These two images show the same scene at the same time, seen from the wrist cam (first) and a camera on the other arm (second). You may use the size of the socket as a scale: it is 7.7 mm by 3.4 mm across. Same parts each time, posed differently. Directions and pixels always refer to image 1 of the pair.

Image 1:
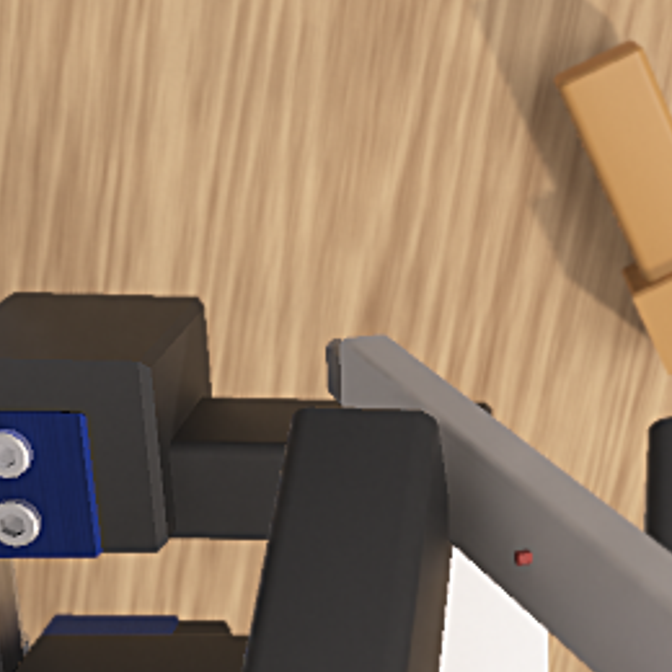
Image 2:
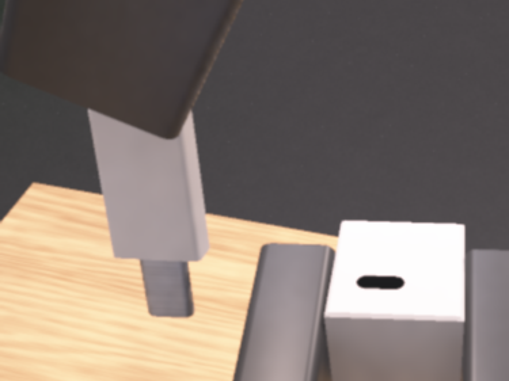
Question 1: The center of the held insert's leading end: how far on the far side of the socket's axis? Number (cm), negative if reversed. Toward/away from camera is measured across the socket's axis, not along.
-3.08

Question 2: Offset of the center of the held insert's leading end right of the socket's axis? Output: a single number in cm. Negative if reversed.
-0.45

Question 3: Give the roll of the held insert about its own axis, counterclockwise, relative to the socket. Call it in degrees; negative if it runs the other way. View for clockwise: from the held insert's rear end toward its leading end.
-1
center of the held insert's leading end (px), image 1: (336, 367)
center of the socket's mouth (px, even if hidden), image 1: (422, 605)
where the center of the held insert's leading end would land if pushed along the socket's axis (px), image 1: (336, 366)

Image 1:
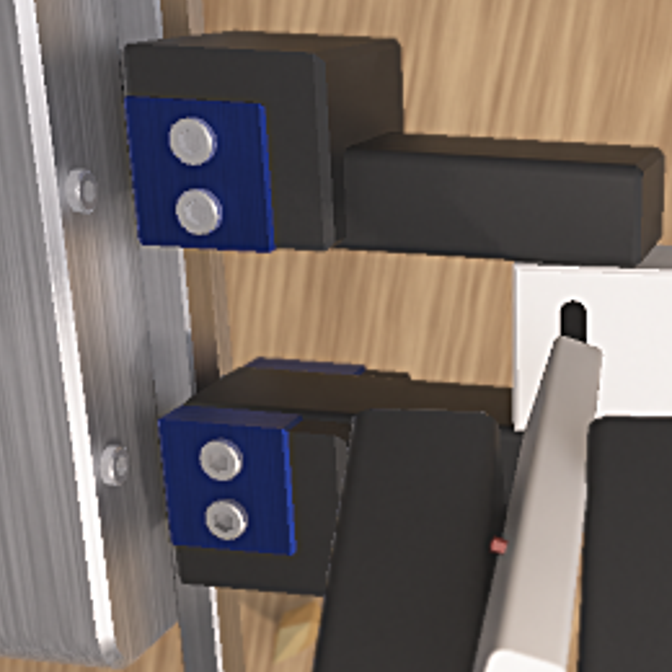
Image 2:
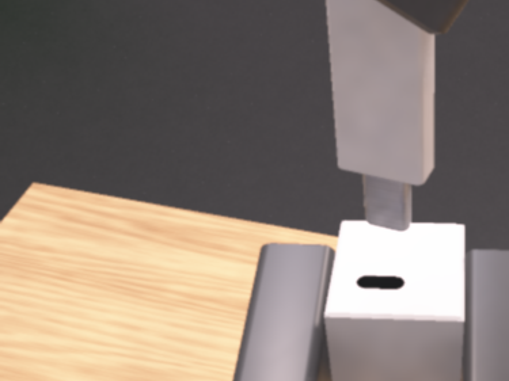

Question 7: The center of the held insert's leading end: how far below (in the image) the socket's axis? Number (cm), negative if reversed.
0.15

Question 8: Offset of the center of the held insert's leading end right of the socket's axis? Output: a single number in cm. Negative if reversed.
-0.02

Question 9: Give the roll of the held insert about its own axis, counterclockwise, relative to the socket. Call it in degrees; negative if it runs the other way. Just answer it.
-17
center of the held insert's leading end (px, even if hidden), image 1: (567, 369)
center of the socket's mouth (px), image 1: (573, 331)
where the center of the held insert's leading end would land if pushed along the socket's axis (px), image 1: (571, 343)

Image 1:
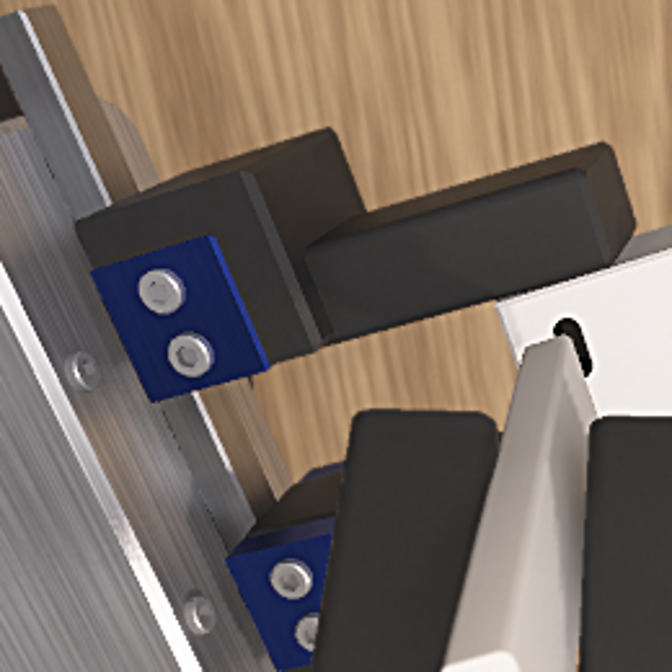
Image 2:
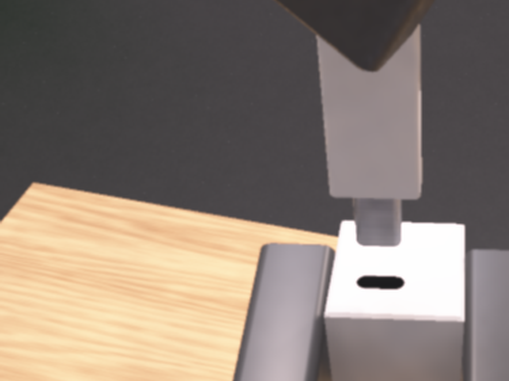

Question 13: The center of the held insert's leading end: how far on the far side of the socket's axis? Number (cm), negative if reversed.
0.02

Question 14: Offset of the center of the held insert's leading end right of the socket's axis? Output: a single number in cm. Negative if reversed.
-0.02

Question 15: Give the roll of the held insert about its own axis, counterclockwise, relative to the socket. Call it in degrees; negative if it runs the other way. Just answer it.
0
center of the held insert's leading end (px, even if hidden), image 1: (568, 368)
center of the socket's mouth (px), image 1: (573, 348)
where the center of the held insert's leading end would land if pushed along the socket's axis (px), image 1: (571, 349)

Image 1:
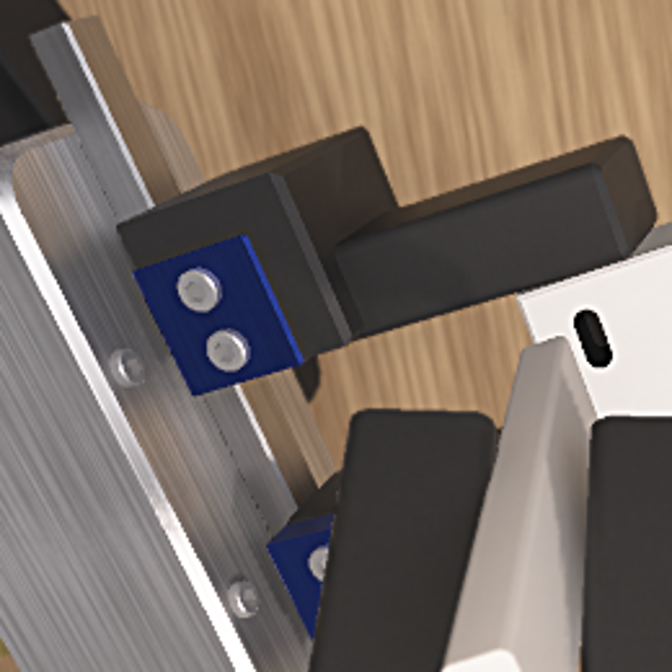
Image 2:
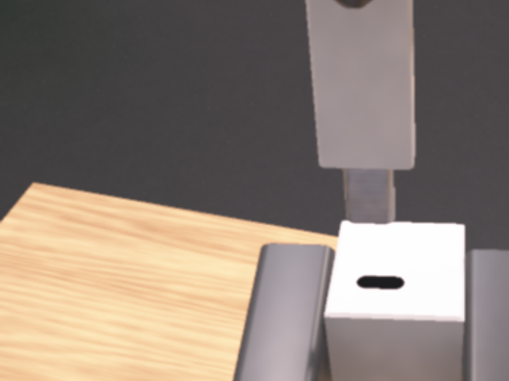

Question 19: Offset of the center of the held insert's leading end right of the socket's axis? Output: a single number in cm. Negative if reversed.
-0.19

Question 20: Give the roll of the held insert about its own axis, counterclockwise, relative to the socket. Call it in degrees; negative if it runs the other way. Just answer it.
0
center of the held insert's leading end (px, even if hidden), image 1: (566, 369)
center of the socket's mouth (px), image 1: (593, 339)
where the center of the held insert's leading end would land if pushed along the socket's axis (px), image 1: (577, 337)

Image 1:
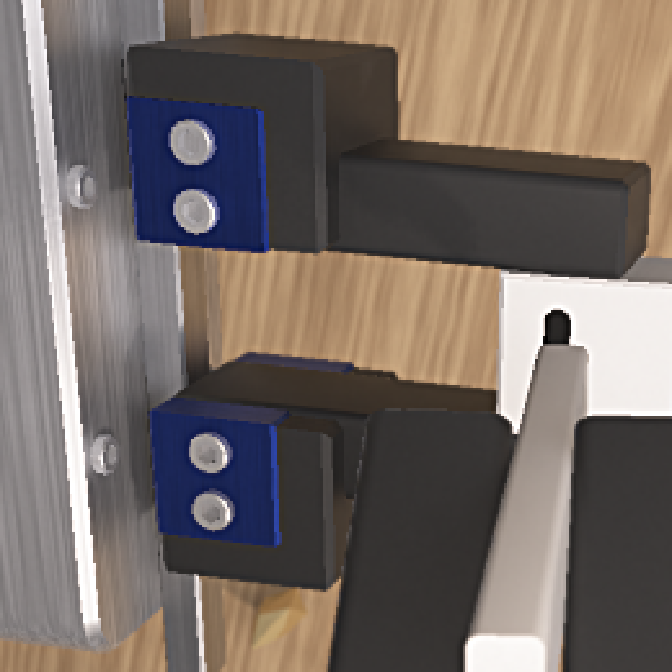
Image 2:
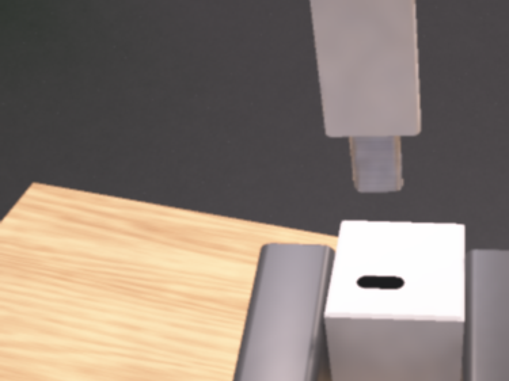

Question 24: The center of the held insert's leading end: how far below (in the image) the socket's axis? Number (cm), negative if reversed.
0.03

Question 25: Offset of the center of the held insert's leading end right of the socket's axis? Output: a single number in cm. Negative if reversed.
0.20

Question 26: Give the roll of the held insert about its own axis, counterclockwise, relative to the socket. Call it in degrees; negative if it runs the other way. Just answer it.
2
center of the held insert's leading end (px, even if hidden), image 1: (566, 378)
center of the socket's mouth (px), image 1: (556, 339)
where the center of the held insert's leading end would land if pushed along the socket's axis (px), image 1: (572, 341)

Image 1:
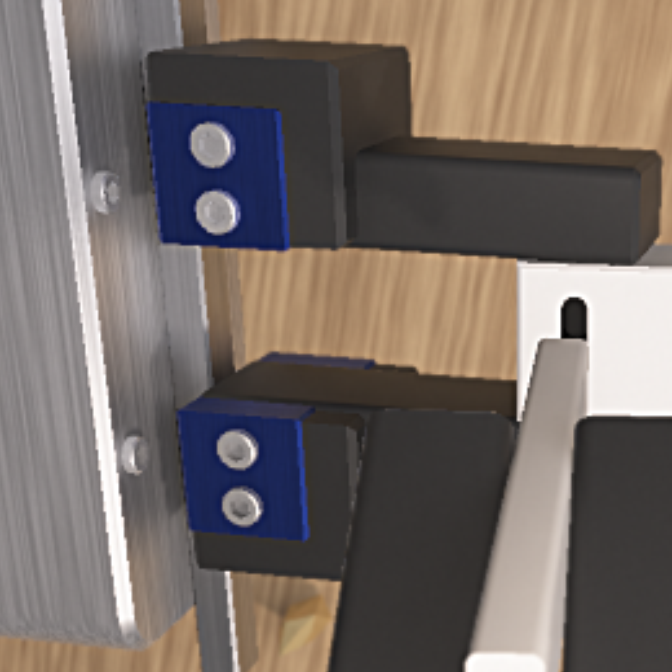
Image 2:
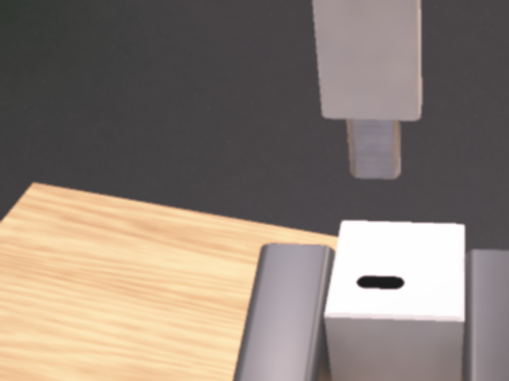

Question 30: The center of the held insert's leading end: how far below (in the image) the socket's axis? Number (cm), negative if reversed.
0.00

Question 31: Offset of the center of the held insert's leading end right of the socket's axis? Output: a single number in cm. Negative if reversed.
0.00

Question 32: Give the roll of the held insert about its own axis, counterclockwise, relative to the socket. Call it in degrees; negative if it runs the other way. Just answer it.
0
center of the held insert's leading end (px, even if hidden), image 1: (567, 369)
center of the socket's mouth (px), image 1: (574, 326)
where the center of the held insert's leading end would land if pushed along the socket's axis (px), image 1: (574, 326)
